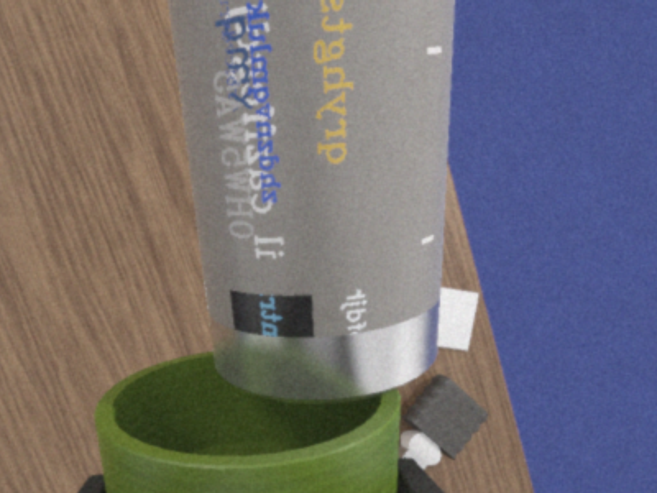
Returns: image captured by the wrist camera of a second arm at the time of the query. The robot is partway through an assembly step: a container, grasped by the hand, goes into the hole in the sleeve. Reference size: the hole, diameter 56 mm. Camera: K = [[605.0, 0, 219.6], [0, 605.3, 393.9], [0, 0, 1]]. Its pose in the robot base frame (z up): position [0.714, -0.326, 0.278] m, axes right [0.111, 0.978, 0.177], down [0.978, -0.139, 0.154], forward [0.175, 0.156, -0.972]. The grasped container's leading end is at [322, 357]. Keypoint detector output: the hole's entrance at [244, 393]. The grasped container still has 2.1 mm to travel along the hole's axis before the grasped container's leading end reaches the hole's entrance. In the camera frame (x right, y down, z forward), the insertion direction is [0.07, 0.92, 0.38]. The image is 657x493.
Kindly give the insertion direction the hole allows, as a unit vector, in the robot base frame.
[0.98, 0.00, -0.21]

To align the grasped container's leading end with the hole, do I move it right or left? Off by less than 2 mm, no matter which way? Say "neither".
Left

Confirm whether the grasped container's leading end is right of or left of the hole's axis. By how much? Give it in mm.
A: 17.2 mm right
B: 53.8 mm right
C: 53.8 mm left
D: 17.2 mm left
A

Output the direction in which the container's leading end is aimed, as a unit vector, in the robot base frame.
[0.96, 0.06, -0.27]

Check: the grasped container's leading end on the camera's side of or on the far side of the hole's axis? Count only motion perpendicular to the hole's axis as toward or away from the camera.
Far side

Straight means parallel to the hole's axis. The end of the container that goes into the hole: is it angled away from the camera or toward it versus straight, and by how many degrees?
Away from the camera, 4°

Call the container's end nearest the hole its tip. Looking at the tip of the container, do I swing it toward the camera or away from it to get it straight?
Toward

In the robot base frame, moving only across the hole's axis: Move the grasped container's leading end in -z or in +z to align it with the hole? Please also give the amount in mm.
+z, 9.4 mm

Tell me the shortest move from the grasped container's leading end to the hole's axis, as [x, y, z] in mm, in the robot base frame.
[2.0, -20.8, 9.4]

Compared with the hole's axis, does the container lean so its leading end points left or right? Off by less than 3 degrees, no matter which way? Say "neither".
neither

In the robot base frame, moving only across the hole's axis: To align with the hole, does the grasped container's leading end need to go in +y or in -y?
-y

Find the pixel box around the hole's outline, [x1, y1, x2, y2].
[111, 351, 381, 456]

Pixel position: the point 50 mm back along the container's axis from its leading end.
[312, 119]

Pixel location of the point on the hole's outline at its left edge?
[115, 397]

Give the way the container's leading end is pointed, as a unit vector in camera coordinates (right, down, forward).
[0.11, 0.89, 0.44]

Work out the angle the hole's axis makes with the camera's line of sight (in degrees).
68 degrees

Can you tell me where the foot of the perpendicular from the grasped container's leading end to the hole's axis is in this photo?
[244, 384]

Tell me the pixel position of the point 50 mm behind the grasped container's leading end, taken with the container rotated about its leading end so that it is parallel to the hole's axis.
[320, 118]

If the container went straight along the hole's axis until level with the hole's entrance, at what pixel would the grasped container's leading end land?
[322, 366]
